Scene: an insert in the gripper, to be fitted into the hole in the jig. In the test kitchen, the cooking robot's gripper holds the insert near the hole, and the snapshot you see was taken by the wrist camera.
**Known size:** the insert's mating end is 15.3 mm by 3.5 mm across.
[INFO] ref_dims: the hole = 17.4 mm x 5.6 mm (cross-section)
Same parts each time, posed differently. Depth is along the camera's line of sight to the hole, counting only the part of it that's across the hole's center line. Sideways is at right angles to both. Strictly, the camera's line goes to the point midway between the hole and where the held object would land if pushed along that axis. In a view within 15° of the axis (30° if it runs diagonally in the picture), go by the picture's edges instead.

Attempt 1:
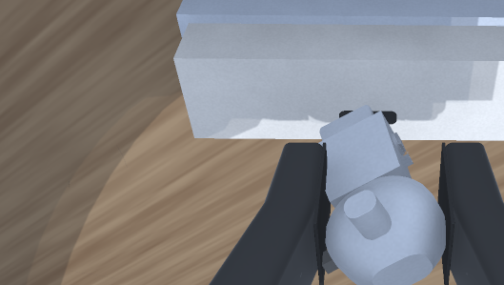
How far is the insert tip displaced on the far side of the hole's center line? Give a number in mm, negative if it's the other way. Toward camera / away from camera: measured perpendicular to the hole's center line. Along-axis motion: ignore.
-11.9

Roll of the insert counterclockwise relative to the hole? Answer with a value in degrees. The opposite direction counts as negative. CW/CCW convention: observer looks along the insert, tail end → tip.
22

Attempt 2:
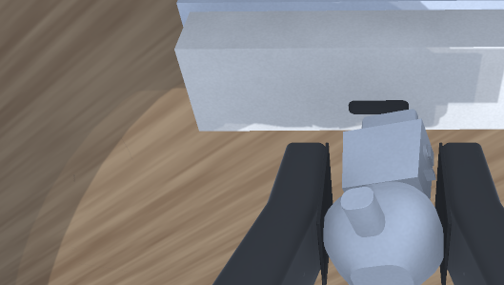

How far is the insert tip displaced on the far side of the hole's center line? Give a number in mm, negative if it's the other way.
-5.1

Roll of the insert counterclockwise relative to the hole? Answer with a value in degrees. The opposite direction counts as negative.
15

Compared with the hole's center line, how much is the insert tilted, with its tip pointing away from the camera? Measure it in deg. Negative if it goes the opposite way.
0

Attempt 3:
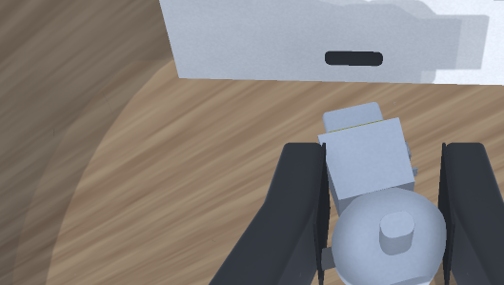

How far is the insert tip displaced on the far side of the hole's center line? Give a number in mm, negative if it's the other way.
-2.6

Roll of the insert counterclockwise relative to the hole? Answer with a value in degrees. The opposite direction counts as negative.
2

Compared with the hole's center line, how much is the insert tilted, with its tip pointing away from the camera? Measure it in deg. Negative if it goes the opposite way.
-11

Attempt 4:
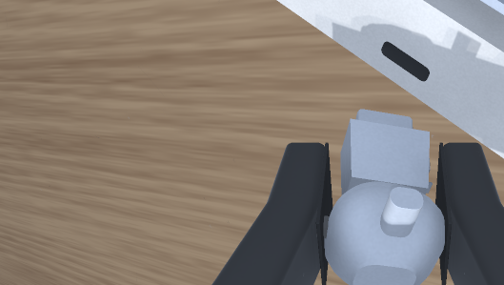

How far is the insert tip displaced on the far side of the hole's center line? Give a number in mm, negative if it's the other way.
-2.8

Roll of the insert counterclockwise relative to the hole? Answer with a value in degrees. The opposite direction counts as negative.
5

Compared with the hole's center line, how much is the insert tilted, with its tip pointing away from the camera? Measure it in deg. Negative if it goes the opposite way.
12

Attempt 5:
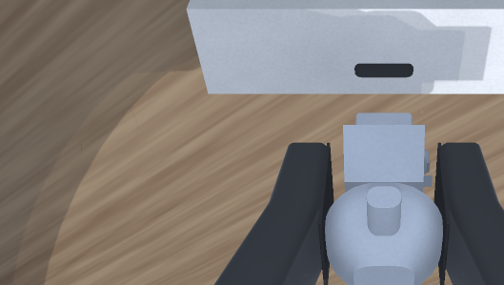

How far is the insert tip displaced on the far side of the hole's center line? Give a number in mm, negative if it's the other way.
0.0

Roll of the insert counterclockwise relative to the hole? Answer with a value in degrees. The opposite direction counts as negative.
0

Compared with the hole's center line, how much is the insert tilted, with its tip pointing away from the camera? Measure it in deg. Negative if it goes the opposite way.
0

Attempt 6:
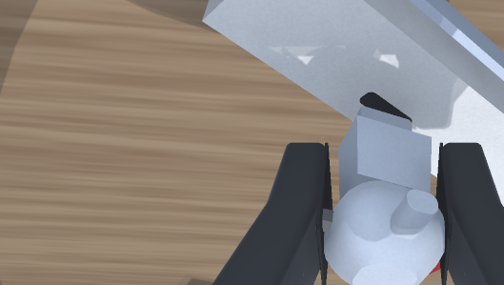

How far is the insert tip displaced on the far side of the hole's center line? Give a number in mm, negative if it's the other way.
-0.5

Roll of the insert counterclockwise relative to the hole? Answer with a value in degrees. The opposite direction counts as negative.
23

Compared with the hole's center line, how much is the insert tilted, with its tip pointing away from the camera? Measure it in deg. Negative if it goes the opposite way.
1

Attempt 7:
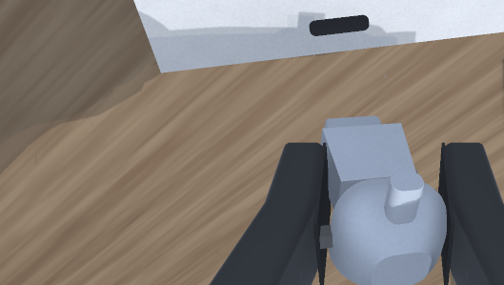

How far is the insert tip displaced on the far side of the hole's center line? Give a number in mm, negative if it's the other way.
14.1

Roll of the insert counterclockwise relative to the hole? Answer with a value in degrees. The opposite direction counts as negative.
-12

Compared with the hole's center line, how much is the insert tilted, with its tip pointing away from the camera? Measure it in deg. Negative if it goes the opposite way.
2
